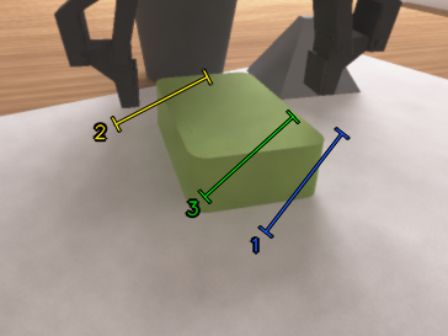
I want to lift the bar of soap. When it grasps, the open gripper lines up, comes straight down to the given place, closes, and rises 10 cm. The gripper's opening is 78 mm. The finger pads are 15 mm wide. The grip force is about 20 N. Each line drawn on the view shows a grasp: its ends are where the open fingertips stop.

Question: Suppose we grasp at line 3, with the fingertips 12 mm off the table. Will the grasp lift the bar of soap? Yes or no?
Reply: Yes
